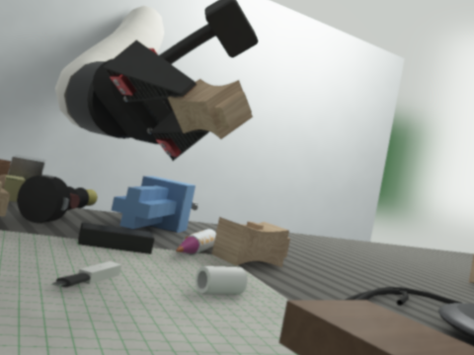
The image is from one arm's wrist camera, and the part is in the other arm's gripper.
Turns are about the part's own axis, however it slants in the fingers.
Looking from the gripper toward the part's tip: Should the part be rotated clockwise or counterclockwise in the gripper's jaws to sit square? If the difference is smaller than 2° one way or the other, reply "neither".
Clockwise
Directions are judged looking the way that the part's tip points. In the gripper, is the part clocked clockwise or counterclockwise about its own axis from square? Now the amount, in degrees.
11° counterclockwise
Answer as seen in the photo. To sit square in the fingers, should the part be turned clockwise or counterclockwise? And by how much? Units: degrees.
11° counterclockwise
